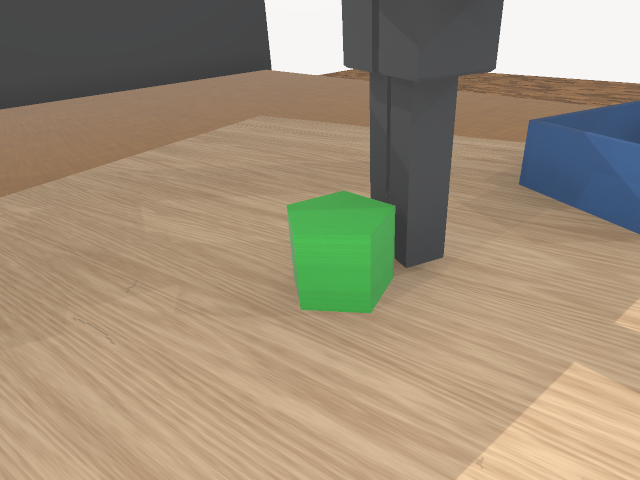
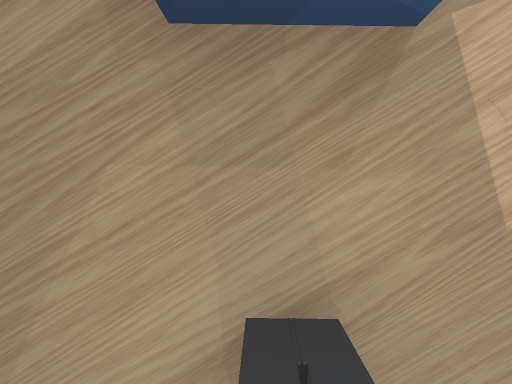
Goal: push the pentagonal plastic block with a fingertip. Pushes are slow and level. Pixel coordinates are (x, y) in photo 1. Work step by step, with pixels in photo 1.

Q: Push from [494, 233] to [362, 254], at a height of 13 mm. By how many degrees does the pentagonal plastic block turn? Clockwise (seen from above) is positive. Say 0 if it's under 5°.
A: Center of mass: [339, 250]
The line of the push goes through the center of mass.
That leaves almost no lever to turn it.
Answer: 0
